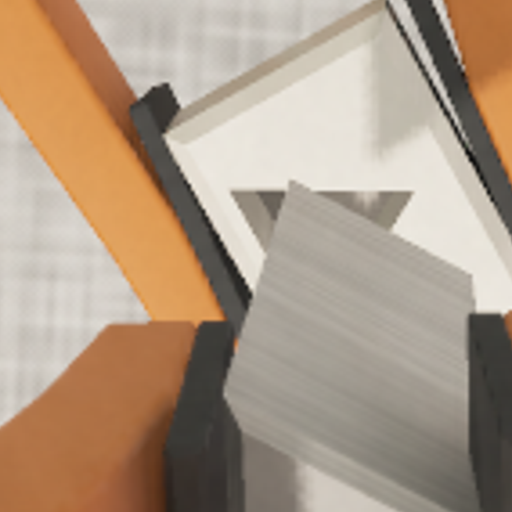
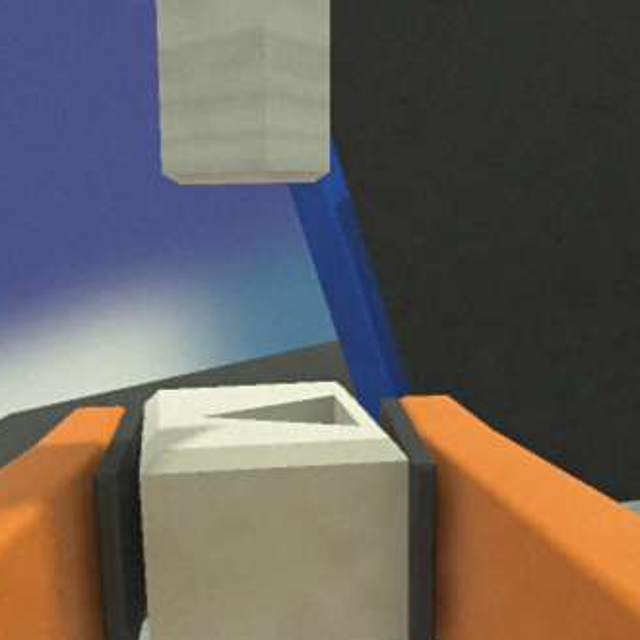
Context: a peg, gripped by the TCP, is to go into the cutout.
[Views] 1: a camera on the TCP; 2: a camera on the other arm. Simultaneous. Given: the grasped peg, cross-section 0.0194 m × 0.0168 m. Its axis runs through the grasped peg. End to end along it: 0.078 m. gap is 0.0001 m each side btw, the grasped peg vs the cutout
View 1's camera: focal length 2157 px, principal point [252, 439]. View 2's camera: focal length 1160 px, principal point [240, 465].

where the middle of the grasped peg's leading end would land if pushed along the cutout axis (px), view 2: [261, 413]
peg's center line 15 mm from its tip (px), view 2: [250, 39]
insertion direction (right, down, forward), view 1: [0.05, -0.28, 0.96]
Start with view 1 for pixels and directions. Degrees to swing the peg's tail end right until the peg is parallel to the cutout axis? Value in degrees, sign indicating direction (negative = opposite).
1
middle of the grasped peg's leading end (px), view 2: [252, 183]
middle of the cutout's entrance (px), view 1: [320, 243]
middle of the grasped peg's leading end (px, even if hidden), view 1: [353, 275]
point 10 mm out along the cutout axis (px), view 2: [295, 325]
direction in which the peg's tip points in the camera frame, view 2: [0.02, 0.97, 0.23]
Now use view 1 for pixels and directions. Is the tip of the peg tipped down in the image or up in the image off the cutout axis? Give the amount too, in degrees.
up, 1°
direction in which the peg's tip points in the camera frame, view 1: [0.07, -0.29, 0.96]
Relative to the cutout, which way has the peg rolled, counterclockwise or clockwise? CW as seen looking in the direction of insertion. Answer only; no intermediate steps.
clockwise
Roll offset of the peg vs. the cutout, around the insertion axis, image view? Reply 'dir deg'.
cw 27
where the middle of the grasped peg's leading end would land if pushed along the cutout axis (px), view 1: [355, 225]
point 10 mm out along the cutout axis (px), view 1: [318, 262]
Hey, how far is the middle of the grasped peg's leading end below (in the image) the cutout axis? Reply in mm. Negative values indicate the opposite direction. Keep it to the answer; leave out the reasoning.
-2
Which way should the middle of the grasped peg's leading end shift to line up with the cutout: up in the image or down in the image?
down
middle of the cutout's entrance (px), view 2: [297, 411]
